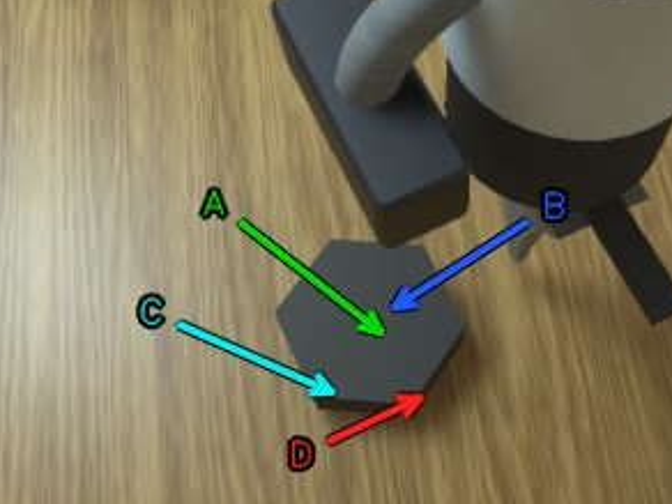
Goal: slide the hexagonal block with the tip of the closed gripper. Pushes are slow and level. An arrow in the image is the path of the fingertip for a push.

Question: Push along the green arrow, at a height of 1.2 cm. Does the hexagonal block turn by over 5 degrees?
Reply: No.
